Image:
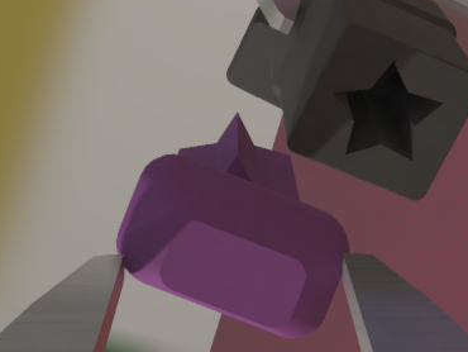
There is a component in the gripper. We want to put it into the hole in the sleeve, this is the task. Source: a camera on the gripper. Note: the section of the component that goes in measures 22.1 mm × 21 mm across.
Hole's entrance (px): (385, 114)
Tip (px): (233, 168)
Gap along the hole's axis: 4.2 mm
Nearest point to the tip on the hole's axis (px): (389, 124)
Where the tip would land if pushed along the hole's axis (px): (233, 157)

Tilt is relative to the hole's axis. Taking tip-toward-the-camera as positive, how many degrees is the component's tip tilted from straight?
-11 degrees

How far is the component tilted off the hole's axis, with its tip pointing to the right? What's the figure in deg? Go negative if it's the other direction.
-2

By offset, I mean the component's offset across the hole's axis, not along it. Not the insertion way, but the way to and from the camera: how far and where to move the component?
3.0 mm closer to the camera

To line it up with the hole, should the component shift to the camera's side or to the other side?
the camera's side

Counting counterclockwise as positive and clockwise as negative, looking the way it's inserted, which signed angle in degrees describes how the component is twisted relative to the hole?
2°
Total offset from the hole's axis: 32.2 mm
